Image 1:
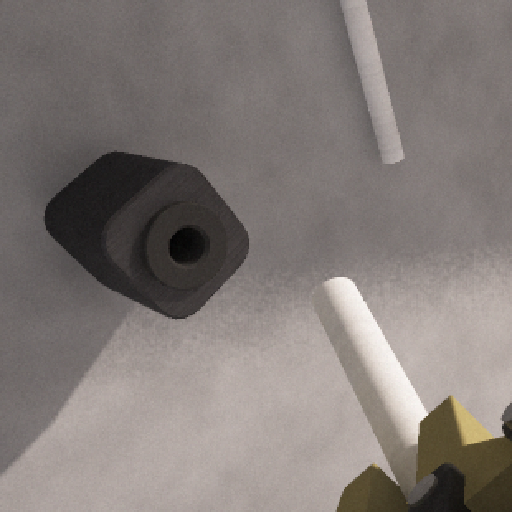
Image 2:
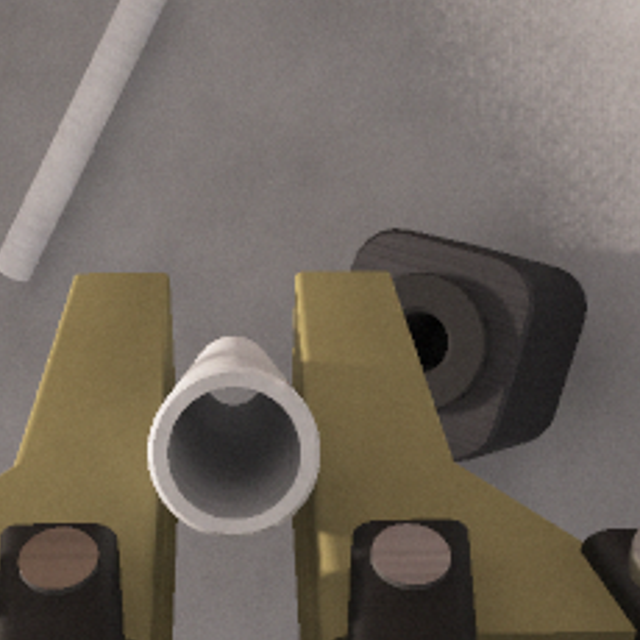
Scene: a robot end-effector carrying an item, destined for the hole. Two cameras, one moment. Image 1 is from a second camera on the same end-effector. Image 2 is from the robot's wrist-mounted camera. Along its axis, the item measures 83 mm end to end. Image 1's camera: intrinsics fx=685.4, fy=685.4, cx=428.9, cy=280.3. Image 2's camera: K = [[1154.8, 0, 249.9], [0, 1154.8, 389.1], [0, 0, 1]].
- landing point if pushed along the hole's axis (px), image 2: [420, 363]
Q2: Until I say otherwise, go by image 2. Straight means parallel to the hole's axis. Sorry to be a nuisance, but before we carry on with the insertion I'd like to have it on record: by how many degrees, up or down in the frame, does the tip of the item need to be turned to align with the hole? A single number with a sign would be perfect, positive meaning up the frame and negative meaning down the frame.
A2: -2°
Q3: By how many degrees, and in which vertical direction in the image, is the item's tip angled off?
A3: 2° up
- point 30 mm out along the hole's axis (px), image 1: [247, 267]
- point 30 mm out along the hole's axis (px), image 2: [351, 343]
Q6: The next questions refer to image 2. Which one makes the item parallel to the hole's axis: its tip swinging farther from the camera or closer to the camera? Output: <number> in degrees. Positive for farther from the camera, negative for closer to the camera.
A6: -29
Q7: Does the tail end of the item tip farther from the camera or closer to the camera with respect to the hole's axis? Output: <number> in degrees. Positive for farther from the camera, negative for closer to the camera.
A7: -29
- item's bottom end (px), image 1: [334, 296]
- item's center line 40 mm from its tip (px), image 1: [407, 435]
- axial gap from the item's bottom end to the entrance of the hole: 69.1 mm
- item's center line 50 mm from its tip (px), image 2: [233, 406]
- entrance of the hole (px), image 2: [417, 342]
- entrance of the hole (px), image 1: [189, 247]
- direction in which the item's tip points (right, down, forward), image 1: [-0.42, -0.60, 0.68]
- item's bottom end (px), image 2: [233, 374]
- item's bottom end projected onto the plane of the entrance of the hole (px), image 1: [177, 242]
